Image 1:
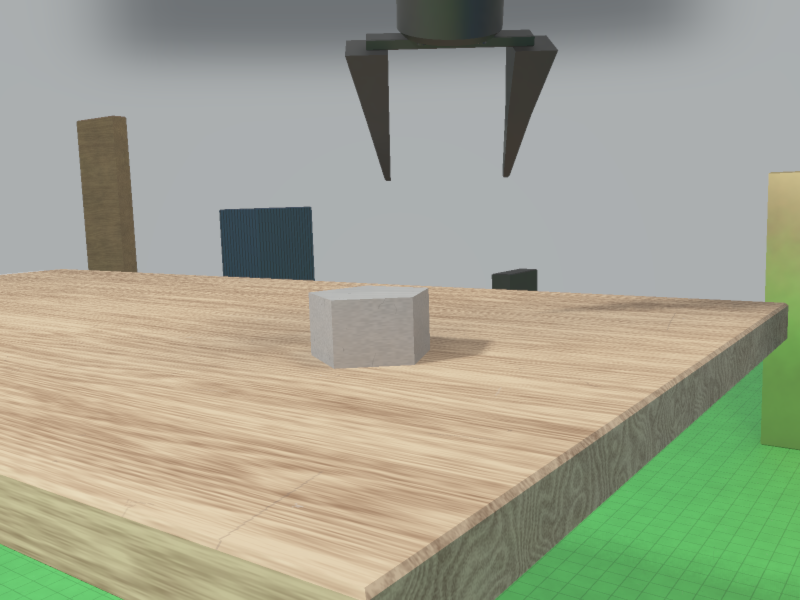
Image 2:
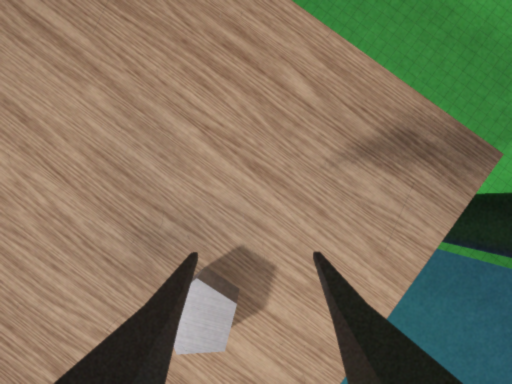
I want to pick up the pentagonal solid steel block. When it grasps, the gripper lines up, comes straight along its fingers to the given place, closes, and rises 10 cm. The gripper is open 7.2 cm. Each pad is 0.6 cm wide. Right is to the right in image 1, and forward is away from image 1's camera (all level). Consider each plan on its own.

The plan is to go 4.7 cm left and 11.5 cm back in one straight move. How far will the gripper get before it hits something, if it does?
All the way

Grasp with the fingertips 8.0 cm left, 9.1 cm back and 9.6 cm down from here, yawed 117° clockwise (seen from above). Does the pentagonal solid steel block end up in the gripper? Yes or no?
No

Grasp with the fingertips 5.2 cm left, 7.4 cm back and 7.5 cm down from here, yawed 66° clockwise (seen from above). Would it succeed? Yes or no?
Yes

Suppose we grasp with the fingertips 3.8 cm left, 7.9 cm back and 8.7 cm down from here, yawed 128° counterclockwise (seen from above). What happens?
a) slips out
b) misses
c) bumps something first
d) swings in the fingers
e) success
c

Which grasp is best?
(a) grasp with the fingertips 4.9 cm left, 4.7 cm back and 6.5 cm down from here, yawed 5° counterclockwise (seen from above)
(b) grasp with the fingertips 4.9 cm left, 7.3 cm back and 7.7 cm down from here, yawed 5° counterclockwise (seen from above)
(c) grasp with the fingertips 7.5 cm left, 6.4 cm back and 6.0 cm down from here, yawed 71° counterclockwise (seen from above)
(b)

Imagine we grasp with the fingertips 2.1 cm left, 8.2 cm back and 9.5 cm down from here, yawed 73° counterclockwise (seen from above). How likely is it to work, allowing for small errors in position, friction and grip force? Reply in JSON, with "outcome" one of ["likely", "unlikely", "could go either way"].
{"outcome": "unlikely"}
